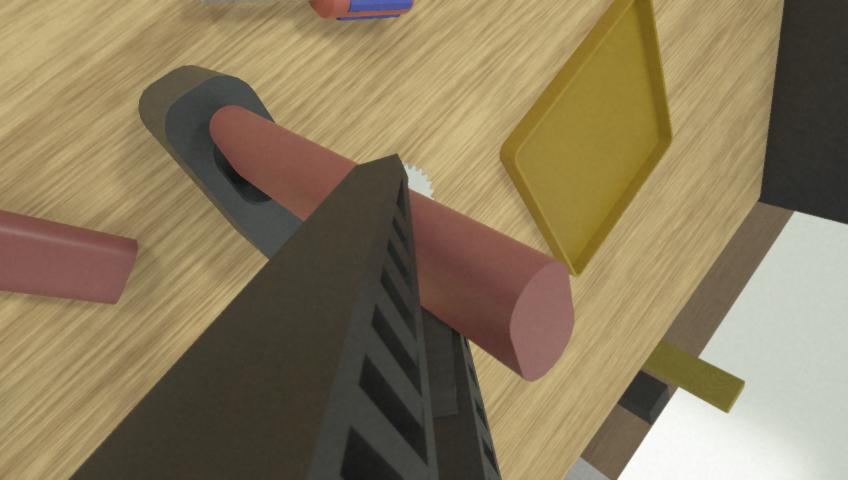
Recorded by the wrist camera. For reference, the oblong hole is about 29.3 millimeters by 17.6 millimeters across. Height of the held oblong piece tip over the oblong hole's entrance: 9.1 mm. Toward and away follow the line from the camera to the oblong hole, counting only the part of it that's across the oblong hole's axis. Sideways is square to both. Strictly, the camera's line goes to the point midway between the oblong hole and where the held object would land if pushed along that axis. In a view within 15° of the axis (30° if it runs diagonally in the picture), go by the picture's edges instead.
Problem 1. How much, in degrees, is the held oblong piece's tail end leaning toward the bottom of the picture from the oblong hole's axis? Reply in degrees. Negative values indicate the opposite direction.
1
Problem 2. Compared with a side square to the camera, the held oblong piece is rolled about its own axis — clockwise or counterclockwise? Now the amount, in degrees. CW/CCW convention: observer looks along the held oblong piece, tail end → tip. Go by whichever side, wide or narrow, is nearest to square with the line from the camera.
24 degrees clockwise
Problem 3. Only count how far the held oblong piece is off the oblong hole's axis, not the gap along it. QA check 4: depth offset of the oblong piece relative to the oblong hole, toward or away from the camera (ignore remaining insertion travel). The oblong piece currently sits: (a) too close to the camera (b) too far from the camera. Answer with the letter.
a
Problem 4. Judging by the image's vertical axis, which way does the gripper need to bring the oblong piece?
Down
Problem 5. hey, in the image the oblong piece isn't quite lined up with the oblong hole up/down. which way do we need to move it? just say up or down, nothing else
down
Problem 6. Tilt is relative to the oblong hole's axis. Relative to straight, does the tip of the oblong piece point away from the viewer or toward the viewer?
toward
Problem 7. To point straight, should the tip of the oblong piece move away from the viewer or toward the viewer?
away
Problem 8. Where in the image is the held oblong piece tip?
x=243, y=143
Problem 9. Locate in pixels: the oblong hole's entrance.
x=253, y=166
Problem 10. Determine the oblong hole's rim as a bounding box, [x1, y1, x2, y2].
[216, 127, 286, 202]
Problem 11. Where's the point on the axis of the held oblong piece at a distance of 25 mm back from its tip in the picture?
x=279, y=165
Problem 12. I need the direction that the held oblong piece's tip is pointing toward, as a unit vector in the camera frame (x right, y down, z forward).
[-0.66, -0.38, 0.65]
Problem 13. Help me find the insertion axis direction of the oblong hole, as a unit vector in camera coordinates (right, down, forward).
[-0.64, -0.34, 0.69]
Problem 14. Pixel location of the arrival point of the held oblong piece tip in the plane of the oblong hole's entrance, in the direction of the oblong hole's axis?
x=233, y=138
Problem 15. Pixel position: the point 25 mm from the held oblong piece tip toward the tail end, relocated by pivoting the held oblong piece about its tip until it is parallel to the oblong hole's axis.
x=276, y=161
